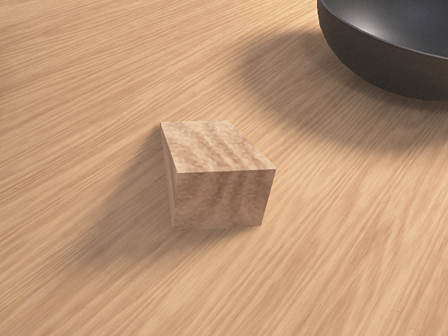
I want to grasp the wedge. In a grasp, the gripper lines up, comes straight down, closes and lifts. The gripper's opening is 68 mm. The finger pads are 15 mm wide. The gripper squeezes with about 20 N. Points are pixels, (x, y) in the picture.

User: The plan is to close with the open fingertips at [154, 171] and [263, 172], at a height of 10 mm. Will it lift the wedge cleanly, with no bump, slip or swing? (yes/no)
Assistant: yes
